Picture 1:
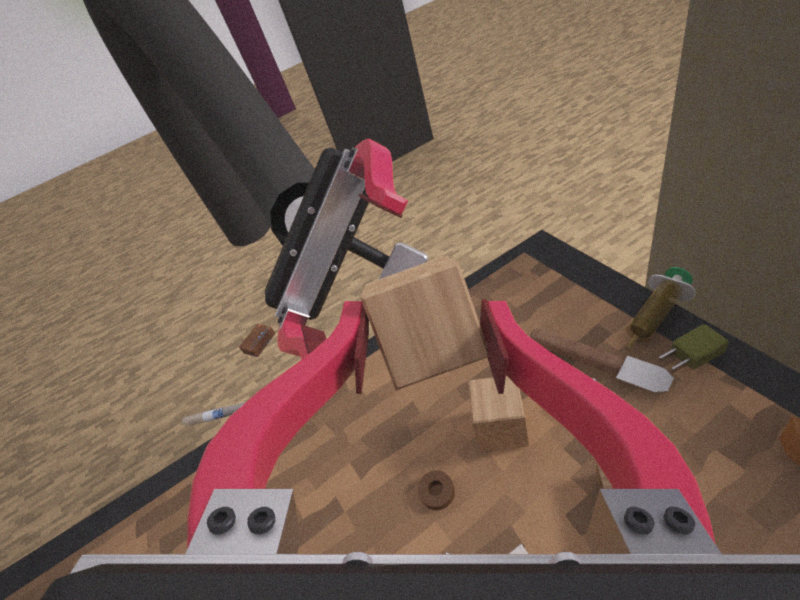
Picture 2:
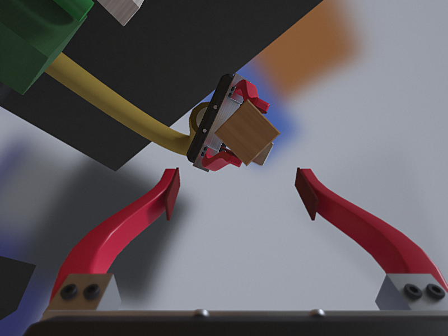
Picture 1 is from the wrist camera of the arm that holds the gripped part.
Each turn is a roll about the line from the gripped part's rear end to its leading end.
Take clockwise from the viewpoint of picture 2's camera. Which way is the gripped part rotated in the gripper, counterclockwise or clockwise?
Clockwise
